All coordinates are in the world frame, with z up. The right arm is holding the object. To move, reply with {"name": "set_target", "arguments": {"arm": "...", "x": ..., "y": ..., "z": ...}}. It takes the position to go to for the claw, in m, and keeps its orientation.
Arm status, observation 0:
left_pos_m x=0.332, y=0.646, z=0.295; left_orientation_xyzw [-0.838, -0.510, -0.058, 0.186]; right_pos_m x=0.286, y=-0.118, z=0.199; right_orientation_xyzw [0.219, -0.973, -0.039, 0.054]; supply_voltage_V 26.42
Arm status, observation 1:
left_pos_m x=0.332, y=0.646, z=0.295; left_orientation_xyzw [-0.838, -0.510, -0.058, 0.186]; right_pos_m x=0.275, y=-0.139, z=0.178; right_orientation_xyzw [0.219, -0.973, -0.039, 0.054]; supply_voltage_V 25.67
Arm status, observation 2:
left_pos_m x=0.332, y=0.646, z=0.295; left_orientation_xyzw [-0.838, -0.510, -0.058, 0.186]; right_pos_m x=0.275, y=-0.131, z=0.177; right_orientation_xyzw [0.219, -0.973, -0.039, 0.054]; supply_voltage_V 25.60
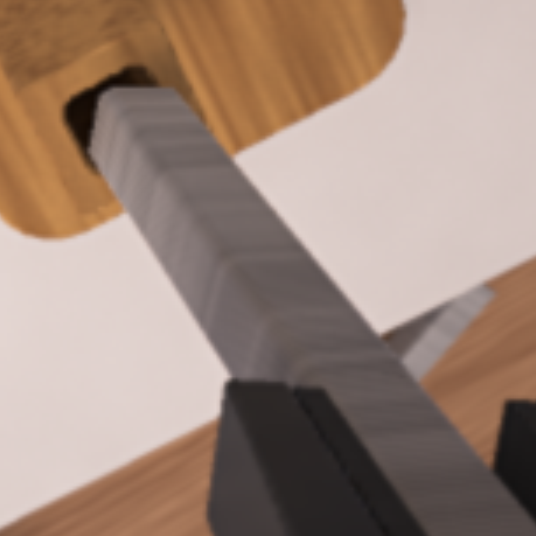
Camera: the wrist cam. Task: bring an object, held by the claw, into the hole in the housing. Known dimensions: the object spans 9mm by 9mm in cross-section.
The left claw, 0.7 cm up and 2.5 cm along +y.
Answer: {"name": "set_target", "arguments": {"arm": "left", "x": 0.332, "y": 0.671, "z": 0.302}}

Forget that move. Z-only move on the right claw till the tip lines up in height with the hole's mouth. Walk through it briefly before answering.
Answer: Now at x=0.275, y=-0.131, z=0.177
Move by x=0.000, y=0.000, z=-0.002
x: 0.275 + 0.000 = 0.275
y: -0.131 + 0.000 = -0.131
z: 0.177 - 0.002 = 0.175
Answer: {"name": "set_target", "arguments": {"arm": "right", "x": 0.275, "y": -0.131, "z": 0.175}}

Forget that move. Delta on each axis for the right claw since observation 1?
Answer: x=0.000, y=0.008, z=-0.001

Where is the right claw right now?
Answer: x=0.275, y=-0.131, z=0.177

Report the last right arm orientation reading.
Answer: [0.219, -0.973, -0.039, 0.054]
